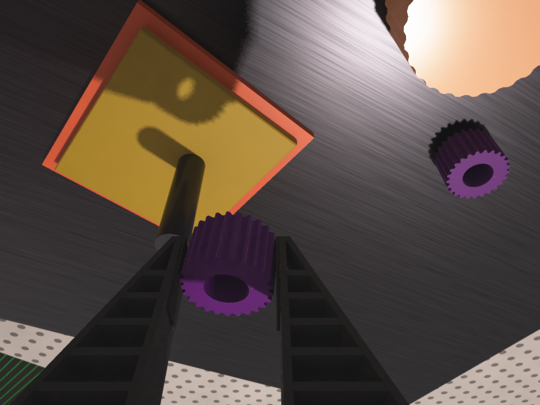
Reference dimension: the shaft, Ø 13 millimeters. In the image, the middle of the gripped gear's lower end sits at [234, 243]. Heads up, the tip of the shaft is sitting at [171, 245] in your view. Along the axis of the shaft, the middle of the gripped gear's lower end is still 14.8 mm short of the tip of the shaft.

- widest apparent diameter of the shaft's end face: 35 px
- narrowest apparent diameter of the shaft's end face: 23 px
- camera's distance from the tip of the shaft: 16.3 cm
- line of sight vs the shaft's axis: 48°
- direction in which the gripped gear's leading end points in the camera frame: [0.07, -0.66, 0.75]
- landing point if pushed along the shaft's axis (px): [237, 212]
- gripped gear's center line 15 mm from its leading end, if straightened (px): [231, 279]
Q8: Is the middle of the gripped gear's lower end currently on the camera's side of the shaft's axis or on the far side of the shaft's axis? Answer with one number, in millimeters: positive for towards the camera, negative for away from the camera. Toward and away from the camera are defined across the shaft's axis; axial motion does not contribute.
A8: +22.5
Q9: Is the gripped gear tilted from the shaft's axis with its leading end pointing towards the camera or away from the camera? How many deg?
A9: towards, 2°
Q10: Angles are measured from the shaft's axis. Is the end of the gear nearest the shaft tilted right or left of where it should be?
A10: right
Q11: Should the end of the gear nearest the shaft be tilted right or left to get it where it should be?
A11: left
